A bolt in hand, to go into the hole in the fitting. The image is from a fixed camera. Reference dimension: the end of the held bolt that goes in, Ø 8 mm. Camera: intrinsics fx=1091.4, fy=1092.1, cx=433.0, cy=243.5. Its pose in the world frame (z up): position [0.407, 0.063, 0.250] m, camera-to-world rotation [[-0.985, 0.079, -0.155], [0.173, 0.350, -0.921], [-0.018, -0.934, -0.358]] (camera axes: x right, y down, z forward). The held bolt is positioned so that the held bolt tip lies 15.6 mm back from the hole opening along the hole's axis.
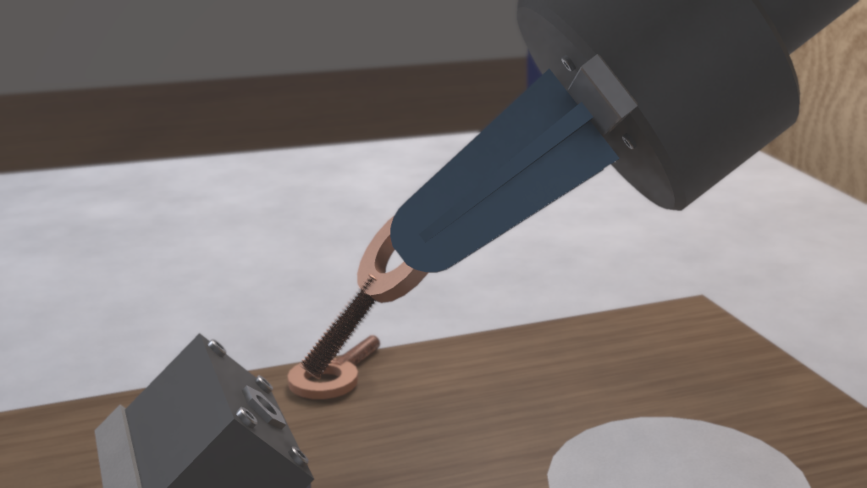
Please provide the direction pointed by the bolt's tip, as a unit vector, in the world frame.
[0.67, 0.22, -0.71]

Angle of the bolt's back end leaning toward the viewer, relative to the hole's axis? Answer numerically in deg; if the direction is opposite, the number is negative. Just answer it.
-2.5

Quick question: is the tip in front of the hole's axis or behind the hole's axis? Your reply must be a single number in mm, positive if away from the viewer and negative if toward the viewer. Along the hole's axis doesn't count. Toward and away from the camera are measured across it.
+1.1

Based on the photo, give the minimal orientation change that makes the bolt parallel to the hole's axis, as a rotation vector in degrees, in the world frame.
[-3, -5, -4]

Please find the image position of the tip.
(309, 371)

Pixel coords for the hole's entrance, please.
(266, 404)

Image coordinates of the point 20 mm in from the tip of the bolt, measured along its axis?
(350, 318)

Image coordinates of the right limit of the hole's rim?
(276, 414)

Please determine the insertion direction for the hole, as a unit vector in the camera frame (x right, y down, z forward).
[-0.70, 0.72, -0.01]

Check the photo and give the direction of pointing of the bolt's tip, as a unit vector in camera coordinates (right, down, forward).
[-0.61, 0.79, -0.05]

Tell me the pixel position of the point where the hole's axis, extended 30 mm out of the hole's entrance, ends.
(337, 331)

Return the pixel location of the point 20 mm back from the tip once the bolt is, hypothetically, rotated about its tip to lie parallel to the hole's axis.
(356, 323)
